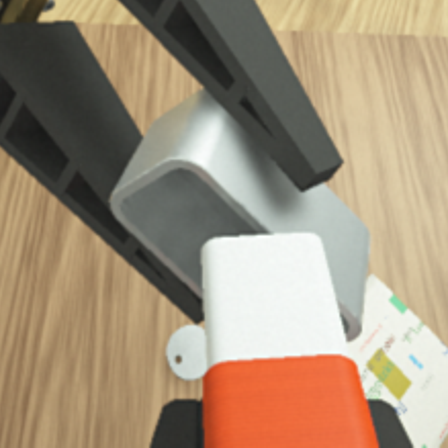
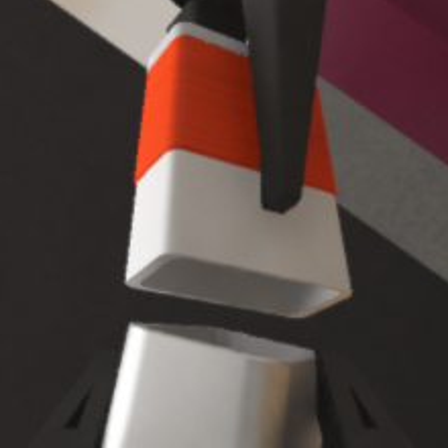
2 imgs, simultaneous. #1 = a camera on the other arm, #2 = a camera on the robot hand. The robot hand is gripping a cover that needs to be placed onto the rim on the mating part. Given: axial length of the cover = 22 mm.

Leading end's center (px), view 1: [232, 266]
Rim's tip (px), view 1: [260, 325]
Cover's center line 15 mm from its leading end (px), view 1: [251, 208]
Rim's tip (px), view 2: [241, 289]
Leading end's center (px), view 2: [240, 340]
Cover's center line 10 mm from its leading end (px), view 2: [231, 408]
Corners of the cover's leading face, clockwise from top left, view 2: [117, 321], [214, 326], [329, 354], [284, 364]
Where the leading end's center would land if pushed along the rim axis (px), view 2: [238, 279]
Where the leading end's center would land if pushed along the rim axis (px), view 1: [237, 315]
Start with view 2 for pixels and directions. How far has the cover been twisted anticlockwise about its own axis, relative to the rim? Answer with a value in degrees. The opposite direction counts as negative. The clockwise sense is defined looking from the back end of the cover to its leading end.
-44.4
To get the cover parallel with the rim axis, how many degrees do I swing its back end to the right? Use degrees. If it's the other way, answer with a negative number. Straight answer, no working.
11.3
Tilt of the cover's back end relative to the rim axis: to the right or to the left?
Left
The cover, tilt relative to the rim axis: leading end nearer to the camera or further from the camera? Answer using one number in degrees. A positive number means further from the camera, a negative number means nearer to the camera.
-16.5
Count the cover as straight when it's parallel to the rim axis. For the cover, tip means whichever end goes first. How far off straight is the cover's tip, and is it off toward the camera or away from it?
16.5°, toward the camera
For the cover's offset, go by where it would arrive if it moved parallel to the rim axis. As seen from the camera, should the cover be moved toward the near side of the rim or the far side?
far
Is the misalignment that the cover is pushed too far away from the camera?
No
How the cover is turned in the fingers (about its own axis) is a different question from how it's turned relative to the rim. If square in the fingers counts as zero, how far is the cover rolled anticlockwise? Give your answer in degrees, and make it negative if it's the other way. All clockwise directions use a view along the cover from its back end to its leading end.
16.8
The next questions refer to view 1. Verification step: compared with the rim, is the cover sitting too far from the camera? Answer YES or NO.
NO
